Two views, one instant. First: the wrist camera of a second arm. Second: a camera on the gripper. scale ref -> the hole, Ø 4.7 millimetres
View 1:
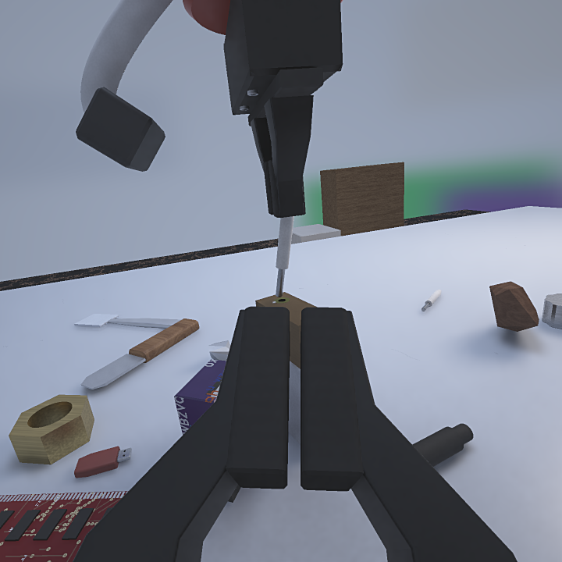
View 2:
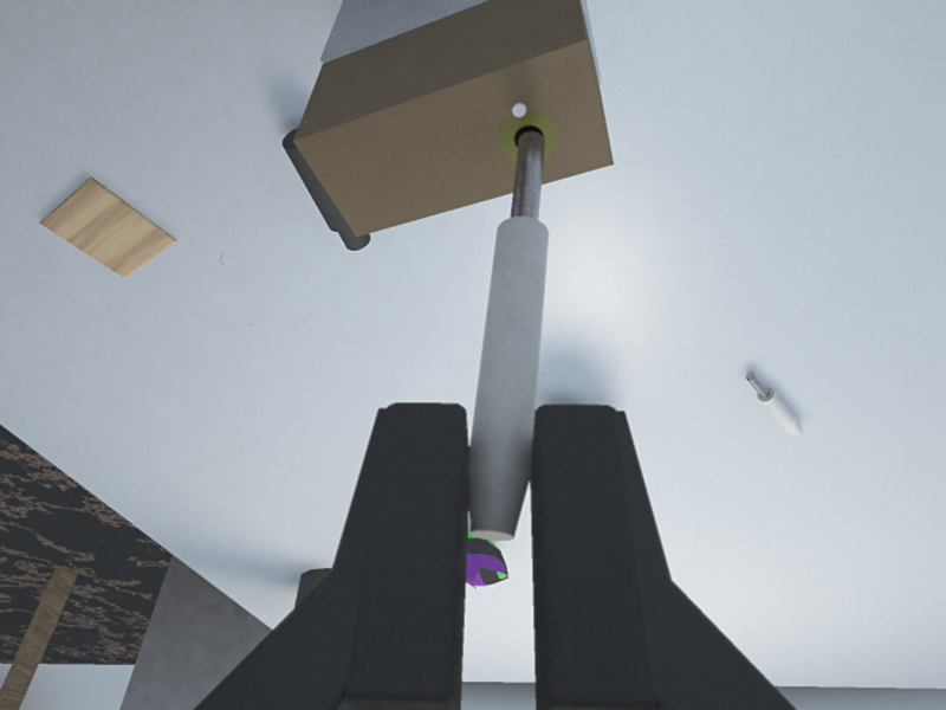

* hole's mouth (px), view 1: (281, 300)
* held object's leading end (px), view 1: (278, 296)
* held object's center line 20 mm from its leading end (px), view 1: (282, 263)
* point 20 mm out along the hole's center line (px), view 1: (278, 267)
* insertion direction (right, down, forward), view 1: [0.10, 0.95, 0.30]
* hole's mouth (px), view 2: (528, 138)
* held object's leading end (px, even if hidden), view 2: (532, 139)
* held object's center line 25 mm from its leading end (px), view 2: (518, 275)
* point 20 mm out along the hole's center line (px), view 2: (532, 222)
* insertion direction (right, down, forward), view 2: [0.03, -0.78, 0.62]
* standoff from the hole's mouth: 2.7 mm
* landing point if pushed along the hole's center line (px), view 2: (531, 129)
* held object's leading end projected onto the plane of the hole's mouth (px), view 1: (279, 300)
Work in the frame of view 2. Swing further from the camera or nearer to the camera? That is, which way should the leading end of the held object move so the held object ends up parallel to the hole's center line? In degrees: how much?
10 deg further
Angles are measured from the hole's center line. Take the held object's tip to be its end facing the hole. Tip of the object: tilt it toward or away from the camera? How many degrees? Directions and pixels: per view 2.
Away, 10°
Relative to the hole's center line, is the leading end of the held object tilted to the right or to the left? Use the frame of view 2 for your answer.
right
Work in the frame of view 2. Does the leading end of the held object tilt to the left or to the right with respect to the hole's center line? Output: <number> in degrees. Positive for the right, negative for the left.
6
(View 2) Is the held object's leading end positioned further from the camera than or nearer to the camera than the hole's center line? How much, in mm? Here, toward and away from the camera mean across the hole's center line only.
1.5 mm nearer
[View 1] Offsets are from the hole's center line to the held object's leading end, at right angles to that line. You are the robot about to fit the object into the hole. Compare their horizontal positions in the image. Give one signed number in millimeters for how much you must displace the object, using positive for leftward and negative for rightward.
-1.6 mm
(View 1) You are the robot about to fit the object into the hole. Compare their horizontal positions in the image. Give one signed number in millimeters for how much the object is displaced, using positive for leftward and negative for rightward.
+1.6 mm
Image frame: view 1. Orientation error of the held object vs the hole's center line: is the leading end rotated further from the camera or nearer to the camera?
further
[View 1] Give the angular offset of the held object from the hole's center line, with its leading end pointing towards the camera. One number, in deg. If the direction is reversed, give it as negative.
-3
